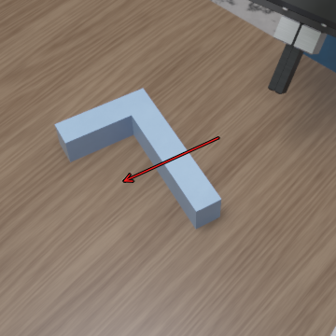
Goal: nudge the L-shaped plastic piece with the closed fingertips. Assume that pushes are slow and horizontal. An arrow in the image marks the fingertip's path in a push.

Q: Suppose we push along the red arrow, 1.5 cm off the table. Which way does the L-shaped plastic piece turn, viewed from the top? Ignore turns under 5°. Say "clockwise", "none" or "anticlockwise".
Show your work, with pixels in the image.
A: The push goes from [218, 137] to [124, 180].
In the image, it goes mostly left.
The center of mass is at [144, 147].
The push's line passes below the center of mass.
Pushing left, below the center of mass, turns it clockwise.
Answer: clockwise
